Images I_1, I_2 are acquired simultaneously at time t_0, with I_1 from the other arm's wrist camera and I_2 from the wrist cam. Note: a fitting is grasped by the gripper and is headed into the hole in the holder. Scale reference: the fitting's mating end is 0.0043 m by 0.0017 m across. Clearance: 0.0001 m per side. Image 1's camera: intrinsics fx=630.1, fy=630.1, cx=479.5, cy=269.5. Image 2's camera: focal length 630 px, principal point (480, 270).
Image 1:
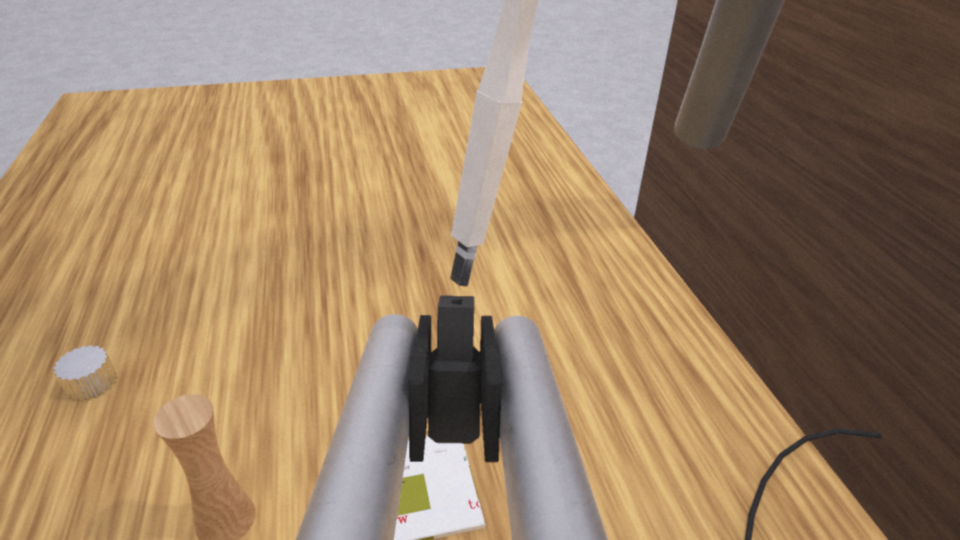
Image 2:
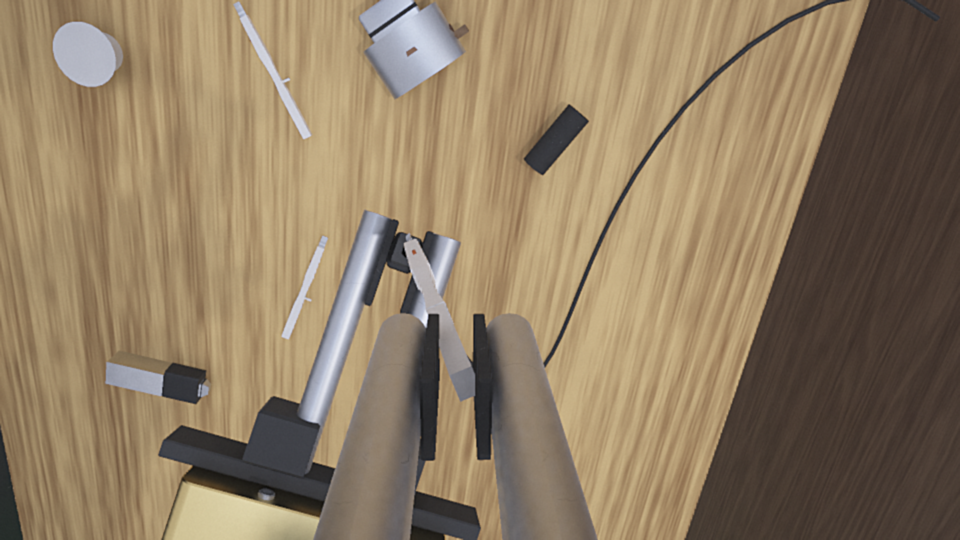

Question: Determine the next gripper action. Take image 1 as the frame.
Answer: Tilt the fitting's back end 10° to the left and 19° away from the viewer, pivoting on its tip. Twist it 42° clockwise, as seen from its back end. Shift the fitting 3.0 mm toward the viewer. Then slide it straight in.
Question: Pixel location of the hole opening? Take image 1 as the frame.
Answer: (456, 301)
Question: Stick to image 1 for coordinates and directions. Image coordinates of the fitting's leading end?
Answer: (457, 281)
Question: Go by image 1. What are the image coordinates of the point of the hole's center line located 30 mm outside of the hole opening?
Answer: (459, 133)
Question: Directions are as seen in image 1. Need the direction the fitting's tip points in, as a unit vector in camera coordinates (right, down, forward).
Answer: [-0.21, 0.86, 0.47]
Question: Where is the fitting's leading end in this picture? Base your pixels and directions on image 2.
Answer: (409, 240)
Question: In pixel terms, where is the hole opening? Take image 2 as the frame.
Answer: (405, 249)
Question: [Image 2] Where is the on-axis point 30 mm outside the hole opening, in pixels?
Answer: (409, 241)
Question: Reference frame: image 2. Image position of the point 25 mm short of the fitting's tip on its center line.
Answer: (419, 264)
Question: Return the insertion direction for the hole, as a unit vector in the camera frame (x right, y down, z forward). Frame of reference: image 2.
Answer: [-0.15, 0.04, 0.99]
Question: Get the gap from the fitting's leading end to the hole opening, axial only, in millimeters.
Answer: 3.1
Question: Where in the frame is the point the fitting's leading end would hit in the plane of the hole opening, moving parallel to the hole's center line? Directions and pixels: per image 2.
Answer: (409, 240)
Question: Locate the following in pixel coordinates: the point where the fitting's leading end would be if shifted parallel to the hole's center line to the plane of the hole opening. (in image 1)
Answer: (457, 297)
